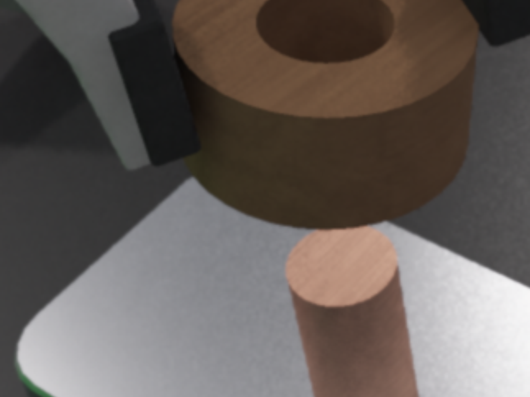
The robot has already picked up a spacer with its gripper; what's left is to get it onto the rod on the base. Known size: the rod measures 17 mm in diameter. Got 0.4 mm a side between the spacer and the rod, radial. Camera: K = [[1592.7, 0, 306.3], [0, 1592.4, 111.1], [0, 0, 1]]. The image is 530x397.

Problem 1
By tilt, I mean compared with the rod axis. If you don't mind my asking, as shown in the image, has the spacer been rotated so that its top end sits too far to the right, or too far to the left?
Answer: Its top end sits 9° too far to the right.

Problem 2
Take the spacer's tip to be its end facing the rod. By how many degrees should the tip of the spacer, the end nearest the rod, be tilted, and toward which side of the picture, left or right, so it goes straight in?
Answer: 9° to the right

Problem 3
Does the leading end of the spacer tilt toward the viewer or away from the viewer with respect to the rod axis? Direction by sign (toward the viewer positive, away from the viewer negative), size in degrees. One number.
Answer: +1

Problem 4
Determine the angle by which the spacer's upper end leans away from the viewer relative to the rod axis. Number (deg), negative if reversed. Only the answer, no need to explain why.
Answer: +1

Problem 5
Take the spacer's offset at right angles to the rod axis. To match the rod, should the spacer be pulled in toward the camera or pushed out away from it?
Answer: Pushed out

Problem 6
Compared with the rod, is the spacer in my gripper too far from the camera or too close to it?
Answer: It's too close to the camera.
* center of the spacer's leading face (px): (323, 133)
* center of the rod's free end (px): (341, 263)
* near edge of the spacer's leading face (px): (342, 231)
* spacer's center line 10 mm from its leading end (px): (324, 74)
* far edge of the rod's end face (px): (333, 225)
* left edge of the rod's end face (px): (286, 274)
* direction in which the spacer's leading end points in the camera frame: [-0.01, 0.78, 0.63]
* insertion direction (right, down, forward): [0.15, 0.75, 0.65]
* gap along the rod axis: 32.1 mm
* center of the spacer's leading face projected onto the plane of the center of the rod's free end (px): (353, 292)
